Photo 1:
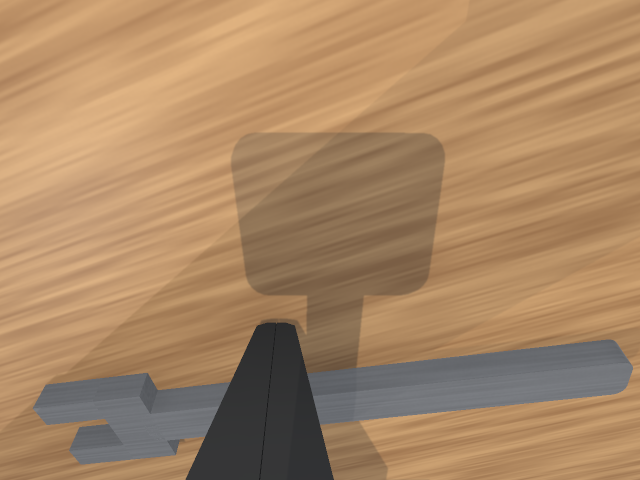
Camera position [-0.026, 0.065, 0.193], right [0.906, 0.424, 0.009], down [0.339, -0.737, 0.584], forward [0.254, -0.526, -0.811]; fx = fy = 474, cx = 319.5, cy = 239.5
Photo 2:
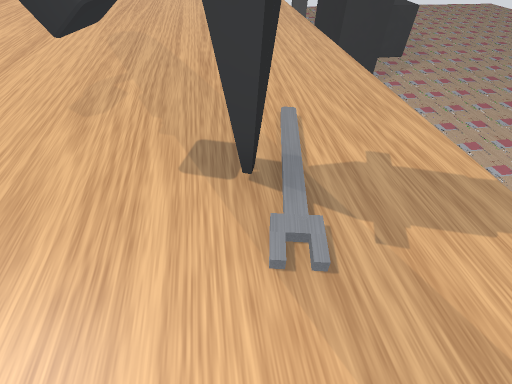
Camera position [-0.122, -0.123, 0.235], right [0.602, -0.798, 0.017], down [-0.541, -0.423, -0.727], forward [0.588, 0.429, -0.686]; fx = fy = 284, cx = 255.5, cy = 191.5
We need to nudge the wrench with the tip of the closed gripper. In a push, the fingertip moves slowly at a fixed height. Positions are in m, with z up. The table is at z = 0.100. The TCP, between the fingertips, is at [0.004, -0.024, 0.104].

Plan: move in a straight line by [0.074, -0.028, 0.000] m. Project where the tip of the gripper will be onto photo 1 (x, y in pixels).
[448, 445]

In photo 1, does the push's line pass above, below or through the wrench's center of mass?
Above it

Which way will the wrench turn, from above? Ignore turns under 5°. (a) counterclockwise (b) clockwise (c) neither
b
